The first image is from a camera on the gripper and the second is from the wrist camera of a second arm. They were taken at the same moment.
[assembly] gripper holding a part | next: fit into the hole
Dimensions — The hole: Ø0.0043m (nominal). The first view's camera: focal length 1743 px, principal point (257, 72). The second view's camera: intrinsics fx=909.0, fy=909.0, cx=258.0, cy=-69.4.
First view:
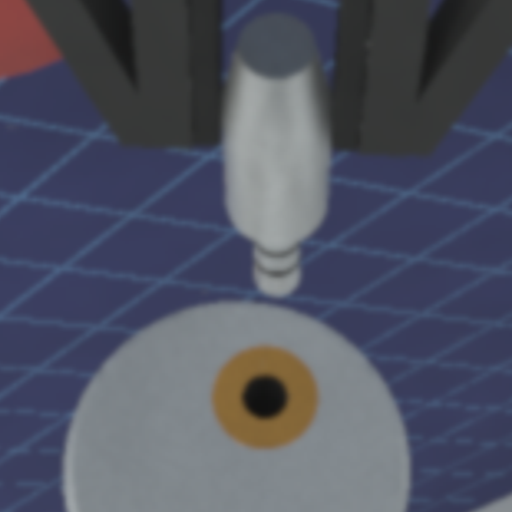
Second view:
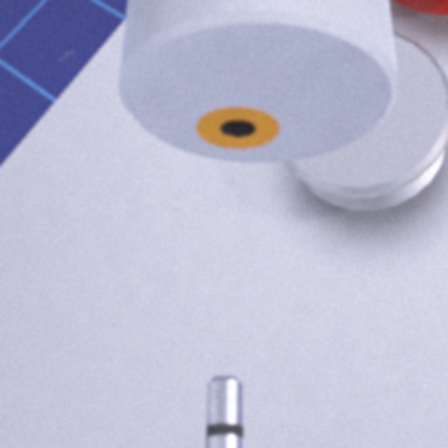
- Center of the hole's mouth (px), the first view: (265, 396)
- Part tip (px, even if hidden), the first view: (277, 277)
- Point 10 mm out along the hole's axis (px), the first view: (265, 361)
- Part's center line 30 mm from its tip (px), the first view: (276, 88)
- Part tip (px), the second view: (225, 378)
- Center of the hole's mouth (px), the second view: (238, 128)
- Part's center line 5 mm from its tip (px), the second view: (224, 436)
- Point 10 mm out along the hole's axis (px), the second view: (236, 211)
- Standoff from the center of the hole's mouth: 26.4 mm
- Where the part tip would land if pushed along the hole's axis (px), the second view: (230, 134)
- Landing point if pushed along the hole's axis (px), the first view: (275, 382)
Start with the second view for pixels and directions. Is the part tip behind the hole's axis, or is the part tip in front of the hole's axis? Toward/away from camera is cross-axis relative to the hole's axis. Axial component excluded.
Behind
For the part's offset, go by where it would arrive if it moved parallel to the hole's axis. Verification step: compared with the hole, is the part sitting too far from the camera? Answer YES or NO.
YES
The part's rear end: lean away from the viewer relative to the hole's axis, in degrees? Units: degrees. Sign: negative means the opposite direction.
+2
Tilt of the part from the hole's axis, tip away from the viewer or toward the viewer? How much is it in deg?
Toward, 2°
